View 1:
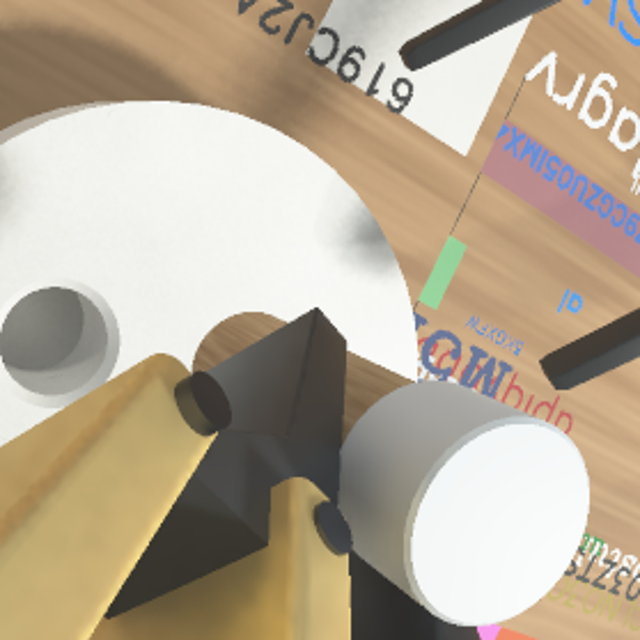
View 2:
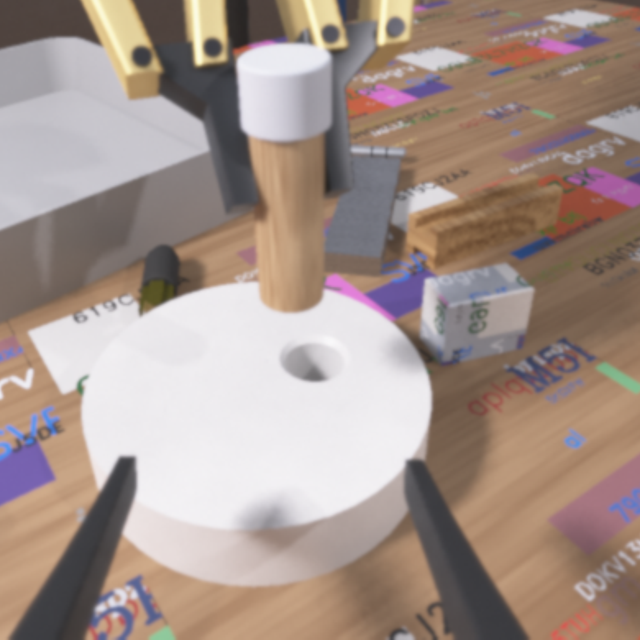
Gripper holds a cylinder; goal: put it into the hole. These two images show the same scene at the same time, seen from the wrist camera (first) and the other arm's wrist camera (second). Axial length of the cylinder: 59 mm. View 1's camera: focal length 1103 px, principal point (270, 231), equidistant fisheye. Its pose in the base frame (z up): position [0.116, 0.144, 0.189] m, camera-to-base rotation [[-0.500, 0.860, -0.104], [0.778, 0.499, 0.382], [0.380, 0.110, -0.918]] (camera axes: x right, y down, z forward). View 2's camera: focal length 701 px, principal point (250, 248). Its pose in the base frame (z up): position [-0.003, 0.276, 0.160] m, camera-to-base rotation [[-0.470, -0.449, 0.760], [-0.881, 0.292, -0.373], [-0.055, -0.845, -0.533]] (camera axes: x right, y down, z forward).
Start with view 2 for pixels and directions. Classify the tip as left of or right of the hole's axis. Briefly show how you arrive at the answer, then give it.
Tip at (291, 293), hole at (314, 357)
Gap along the axis ≈ 36.2 mm
Pushed straight in, it lands at (294, 400)
Its miss has a component of 20.8 px left
Scale that way ≈ 3.52 px/mm
Offset = 20.8 / 3.52 = 5.9 mm
Final answer: left
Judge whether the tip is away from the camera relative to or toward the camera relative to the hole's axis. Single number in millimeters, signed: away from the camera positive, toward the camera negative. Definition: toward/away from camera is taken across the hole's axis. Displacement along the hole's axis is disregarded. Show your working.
View 2: tip at (291, 293), hole at (314, 357)
View 1: tip at (249, 371), hole at (55, 343)
Let g be the gap along the axis, d the offset away from view 2's camera, and s the offset to the right in view 2
s ≈ -5.9 mm
In view 2 it looks 15.6 mm out along the axis: 0.75 g + 0.66 d + 0.01 s = 15.6
In view 1 it looks 15.6 mm across the axis (right is positive): -0.97 d + 0.25 s = 15.6
Solving: g = 36.4 mm, d = -17.6 mm
Final answer: -17.6
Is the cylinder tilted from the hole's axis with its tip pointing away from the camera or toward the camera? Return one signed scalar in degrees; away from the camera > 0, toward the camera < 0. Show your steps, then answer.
Tip at (291, 293)
50 mm back along its center line: (285, 100)
If it were straight, that would be at (285, 100)
The difference has a component of 0.0 px toward the camera
At about 1.71 px/mm, that's 0.0 / 1.71 = 0.0 mm
Its rear end leans asin(0.0 / 50) = 0° that way
Final answer: 0
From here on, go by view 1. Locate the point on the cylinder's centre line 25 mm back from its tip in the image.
(331, 422)
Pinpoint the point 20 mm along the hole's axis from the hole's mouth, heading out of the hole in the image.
(84, 373)
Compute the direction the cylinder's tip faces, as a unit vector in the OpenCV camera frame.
[-0.38, -0.11, 0.92]
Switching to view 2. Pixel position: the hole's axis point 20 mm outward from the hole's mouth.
(314, 303)
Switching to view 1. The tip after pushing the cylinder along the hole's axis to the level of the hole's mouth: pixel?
(167, 320)
